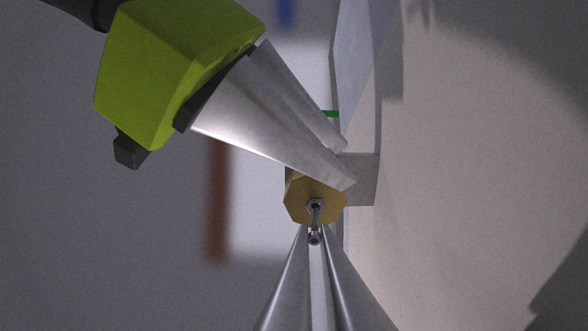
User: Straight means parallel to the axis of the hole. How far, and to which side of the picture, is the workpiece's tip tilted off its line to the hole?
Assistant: 5° to the right
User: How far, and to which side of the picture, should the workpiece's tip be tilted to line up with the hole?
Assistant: 5° to the left
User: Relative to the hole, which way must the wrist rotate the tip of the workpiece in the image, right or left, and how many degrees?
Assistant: Left, 5 degrees
